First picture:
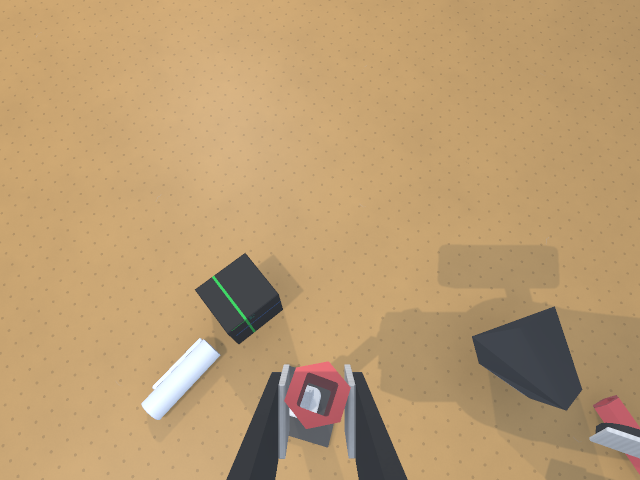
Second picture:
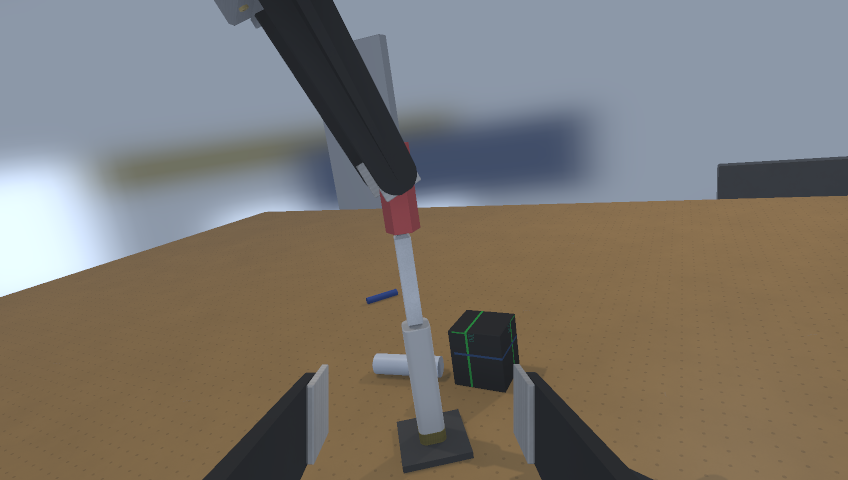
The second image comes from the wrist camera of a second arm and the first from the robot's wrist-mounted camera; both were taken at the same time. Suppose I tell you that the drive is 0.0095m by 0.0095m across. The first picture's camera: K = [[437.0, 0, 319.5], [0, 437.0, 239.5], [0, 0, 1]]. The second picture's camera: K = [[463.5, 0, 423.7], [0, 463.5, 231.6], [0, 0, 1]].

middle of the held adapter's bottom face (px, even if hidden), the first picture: [315, 399]
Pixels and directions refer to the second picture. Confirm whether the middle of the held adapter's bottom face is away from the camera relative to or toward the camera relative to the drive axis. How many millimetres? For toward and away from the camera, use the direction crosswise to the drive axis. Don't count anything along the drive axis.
toward, 6.2 mm
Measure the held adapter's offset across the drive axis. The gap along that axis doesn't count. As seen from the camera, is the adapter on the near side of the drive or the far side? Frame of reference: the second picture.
near
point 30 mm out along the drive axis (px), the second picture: [393, 183]
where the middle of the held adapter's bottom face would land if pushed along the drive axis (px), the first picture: [315, 399]
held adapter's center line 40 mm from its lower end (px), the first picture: [317, 395]
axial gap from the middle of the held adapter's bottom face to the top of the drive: 3.4 mm
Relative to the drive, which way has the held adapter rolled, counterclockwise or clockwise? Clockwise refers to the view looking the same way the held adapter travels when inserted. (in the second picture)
clockwise
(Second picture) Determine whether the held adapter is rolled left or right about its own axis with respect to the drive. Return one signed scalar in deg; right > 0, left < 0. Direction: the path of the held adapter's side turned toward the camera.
-4
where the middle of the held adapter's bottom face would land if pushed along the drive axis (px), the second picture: [404, 236]
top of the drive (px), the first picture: [299, 397]
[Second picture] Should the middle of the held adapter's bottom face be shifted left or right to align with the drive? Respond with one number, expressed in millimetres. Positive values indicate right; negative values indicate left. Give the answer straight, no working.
-1.3
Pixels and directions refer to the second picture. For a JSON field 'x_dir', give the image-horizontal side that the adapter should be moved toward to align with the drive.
left
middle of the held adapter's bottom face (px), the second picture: [403, 230]
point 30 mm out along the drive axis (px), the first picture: [297, 394]
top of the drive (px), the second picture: [401, 233]
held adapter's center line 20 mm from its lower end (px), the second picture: [398, 196]
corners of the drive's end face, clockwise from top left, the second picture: [394, 233], [407, 231], [408, 234], [395, 236]
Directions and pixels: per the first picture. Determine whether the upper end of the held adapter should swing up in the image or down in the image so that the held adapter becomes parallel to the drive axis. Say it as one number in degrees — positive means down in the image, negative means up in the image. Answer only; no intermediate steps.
0
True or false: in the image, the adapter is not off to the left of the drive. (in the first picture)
True
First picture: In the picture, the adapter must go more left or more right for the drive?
More left
